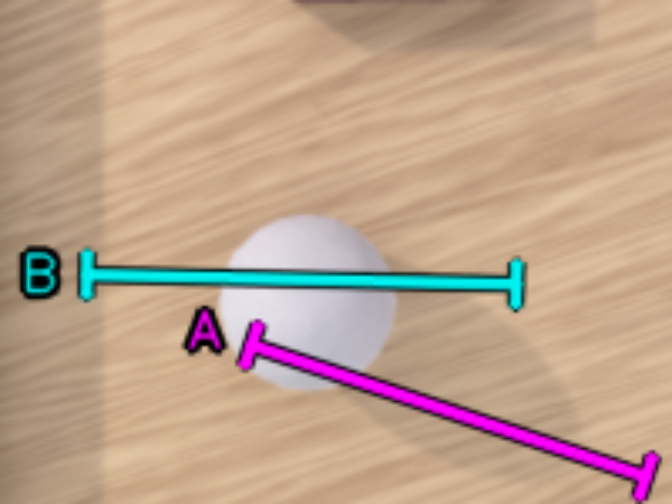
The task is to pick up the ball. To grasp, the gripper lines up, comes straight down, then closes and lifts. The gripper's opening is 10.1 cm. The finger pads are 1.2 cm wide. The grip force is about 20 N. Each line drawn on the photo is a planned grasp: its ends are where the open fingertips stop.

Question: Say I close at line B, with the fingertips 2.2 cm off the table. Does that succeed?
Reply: Yes
